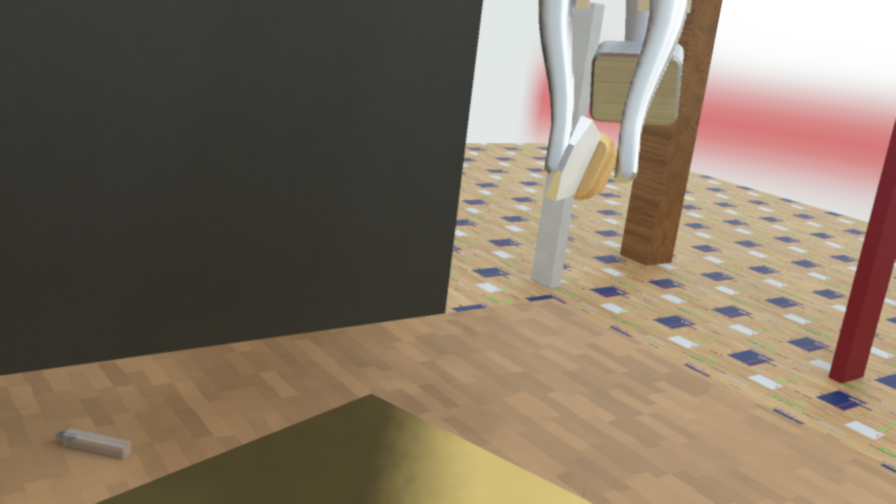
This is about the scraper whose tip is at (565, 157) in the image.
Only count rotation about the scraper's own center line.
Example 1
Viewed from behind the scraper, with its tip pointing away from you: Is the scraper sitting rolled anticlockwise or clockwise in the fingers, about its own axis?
anticlockwise

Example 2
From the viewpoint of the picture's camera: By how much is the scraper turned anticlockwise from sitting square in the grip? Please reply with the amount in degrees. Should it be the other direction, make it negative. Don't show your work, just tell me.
-19.3

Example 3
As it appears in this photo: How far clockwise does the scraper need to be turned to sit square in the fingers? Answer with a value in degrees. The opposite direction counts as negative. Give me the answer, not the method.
-19.3
